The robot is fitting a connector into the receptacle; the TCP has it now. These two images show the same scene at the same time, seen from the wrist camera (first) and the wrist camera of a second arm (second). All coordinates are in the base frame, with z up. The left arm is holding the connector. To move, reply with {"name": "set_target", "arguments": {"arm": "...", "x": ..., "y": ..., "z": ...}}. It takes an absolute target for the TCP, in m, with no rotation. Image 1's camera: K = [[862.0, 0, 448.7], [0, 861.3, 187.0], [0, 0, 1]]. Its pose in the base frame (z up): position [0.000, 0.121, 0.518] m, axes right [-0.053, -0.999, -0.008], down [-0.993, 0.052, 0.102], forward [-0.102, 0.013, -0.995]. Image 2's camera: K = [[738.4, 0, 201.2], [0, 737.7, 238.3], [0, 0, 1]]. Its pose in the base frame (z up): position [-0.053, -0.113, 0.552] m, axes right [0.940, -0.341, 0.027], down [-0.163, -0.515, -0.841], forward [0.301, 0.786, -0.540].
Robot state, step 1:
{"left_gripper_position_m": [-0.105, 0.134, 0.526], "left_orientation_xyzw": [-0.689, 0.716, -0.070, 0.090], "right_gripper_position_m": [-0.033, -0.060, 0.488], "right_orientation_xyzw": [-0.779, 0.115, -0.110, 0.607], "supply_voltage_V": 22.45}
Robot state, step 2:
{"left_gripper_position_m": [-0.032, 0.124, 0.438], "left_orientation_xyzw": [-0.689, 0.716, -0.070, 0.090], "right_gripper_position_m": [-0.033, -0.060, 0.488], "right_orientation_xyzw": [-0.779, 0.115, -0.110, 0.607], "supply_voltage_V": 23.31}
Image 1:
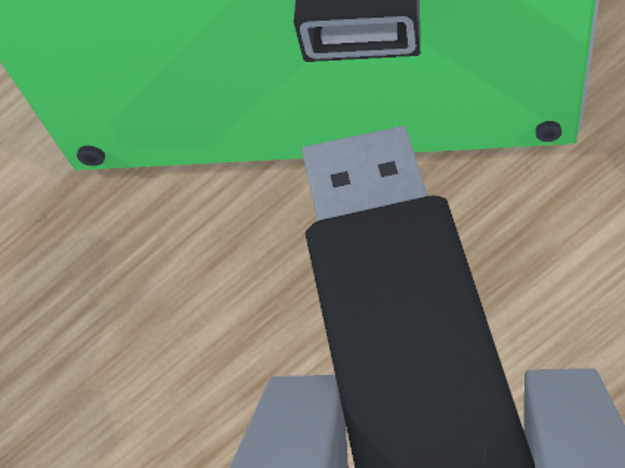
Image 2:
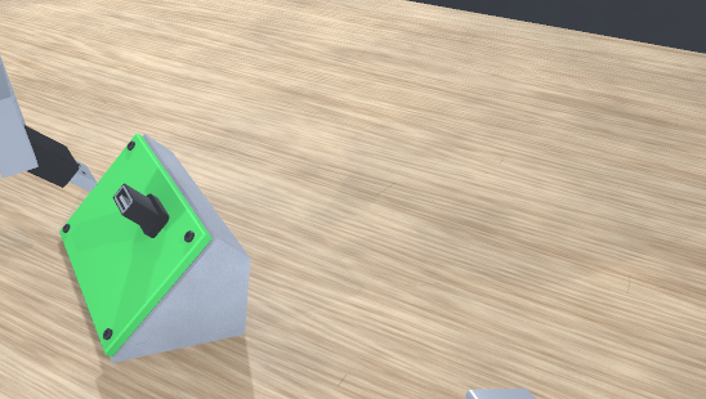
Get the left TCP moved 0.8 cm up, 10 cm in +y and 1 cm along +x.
{"name": "set_target", "arguments": {"arm": "left", "x": -0.022, "y": 0.224, "z": 0.446}}
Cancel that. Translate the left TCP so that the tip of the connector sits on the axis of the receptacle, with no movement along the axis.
{"name": "set_target", "arguments": {"arm": "left", "x": -0.032, "y": 0.124, "z": 0.438}}
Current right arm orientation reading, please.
[-0.779, 0.115, -0.110, 0.607]
